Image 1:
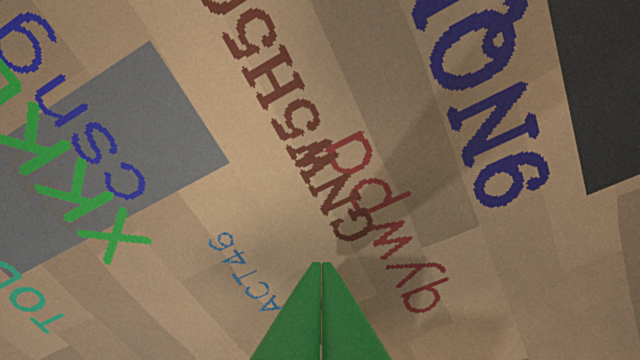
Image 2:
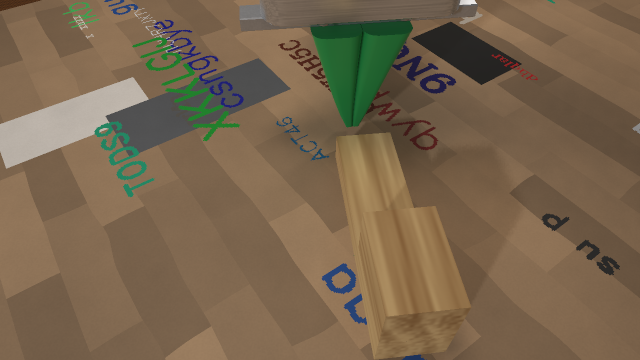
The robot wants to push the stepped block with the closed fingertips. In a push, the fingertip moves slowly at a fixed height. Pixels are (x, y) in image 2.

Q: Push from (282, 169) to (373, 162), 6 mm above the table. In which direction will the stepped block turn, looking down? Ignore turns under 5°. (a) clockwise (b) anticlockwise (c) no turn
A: a
